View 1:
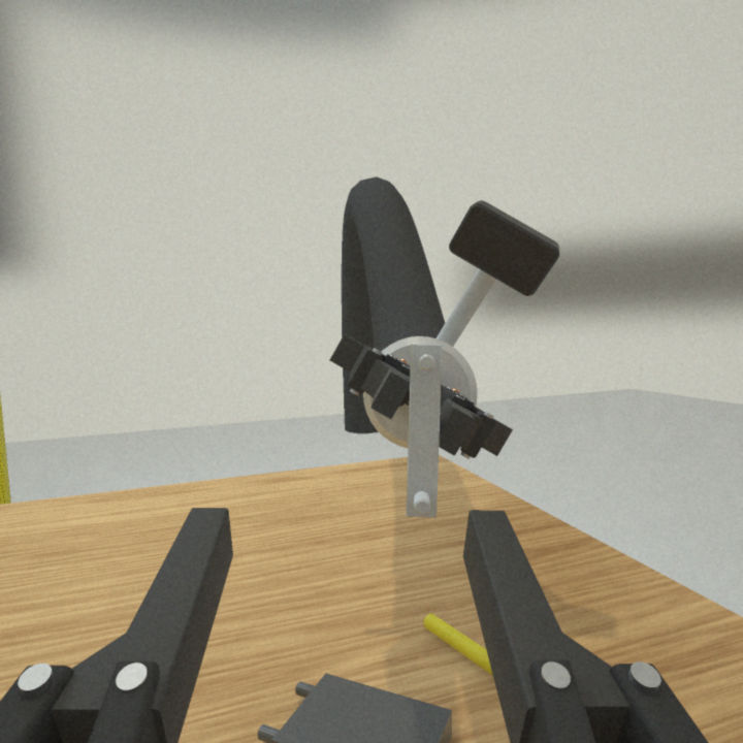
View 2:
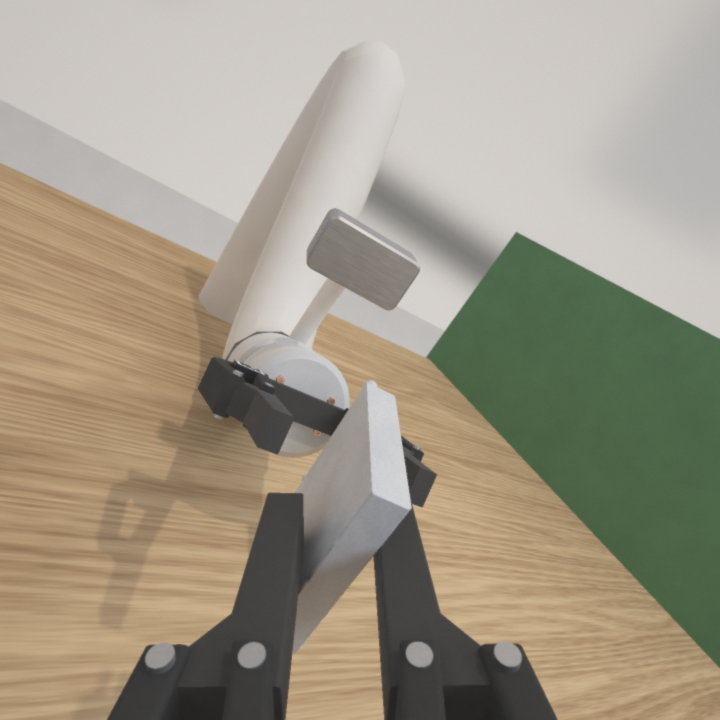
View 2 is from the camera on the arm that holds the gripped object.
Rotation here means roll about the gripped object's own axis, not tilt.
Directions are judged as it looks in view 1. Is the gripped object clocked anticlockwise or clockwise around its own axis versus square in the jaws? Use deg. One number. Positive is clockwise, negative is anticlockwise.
-28

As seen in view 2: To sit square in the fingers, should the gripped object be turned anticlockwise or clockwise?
anticlockwise

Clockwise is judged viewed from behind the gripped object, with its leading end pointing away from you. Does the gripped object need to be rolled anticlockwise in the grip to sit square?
yes
